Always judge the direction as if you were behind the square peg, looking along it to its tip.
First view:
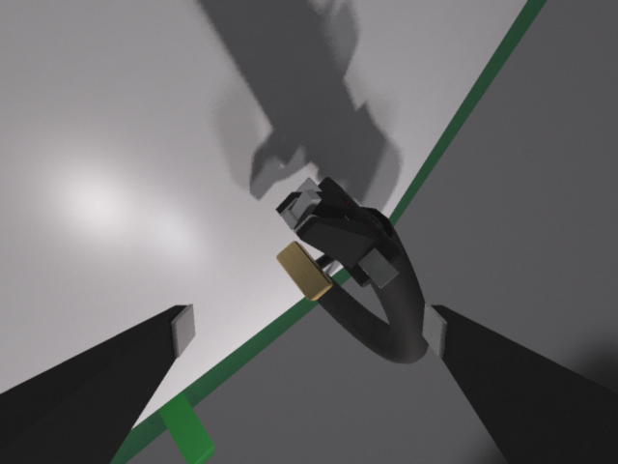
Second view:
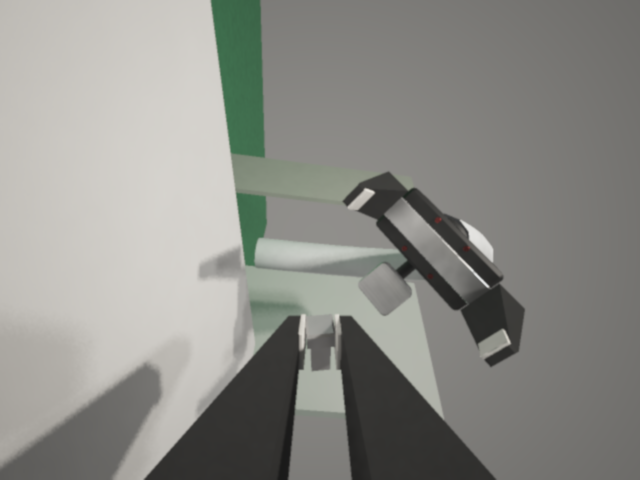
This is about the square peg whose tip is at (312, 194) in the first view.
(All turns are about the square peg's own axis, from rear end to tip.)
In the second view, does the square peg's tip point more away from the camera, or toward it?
away
